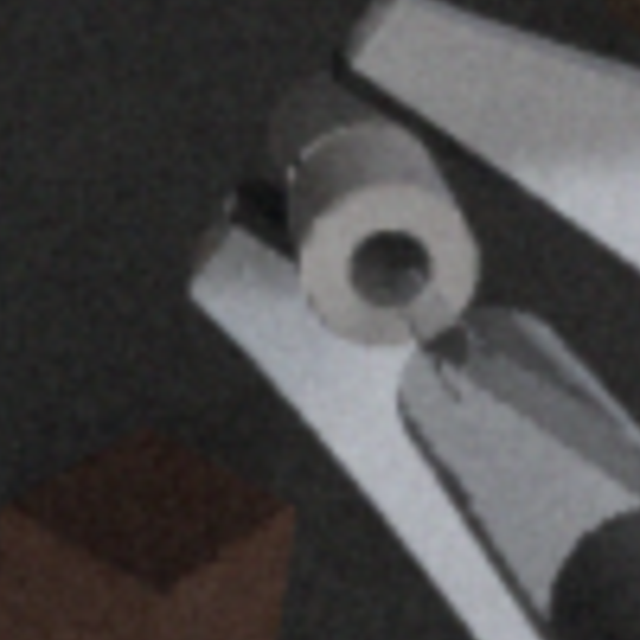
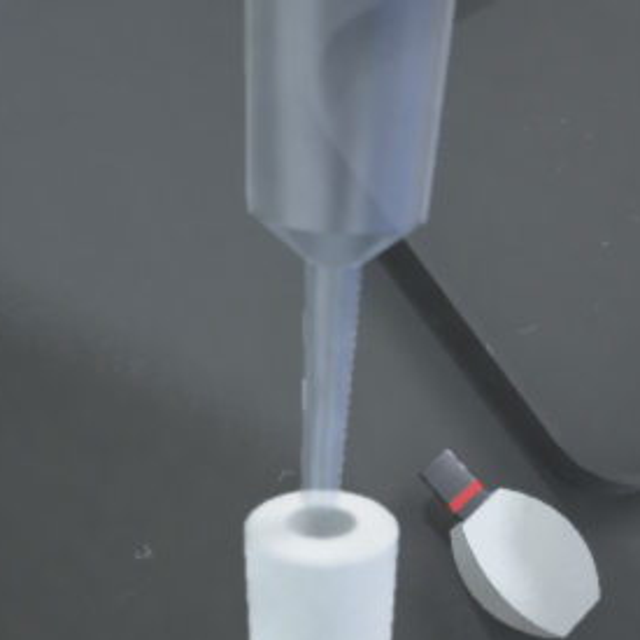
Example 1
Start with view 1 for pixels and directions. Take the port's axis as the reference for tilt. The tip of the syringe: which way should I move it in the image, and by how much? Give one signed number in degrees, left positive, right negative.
-6.2°

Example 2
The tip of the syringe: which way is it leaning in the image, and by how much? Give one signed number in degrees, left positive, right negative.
6.2°

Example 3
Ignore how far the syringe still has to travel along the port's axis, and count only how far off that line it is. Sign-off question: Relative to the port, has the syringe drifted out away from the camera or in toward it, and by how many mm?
Out away from the camera, 1.1 mm

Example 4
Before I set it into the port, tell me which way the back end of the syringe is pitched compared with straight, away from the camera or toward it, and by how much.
Away from the camera by 4.4°
